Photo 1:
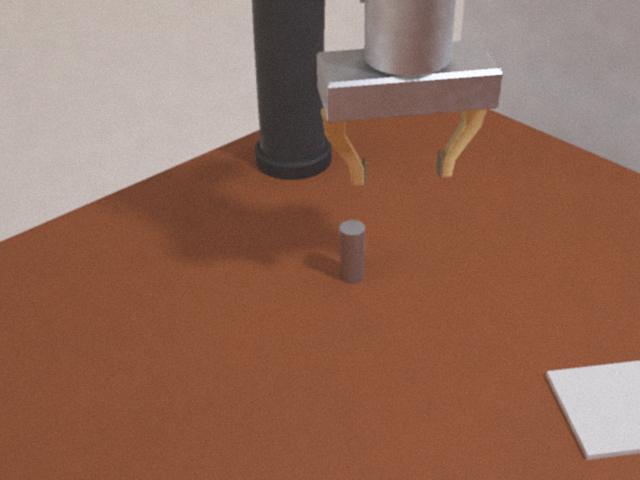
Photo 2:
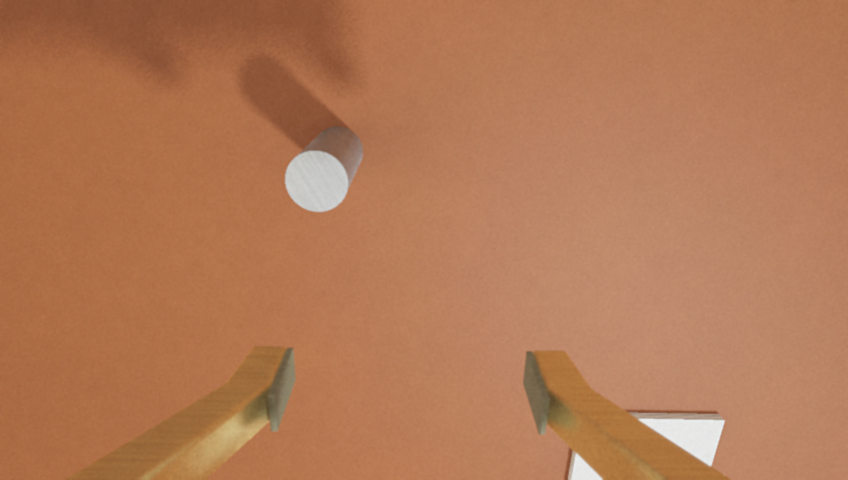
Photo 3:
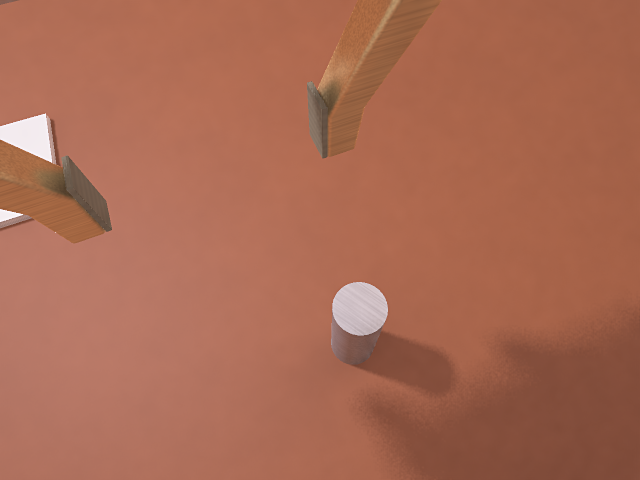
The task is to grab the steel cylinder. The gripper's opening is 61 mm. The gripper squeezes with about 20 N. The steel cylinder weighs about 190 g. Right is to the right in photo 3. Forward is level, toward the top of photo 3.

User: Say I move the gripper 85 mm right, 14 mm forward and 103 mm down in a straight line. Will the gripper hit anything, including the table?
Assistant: Yes.
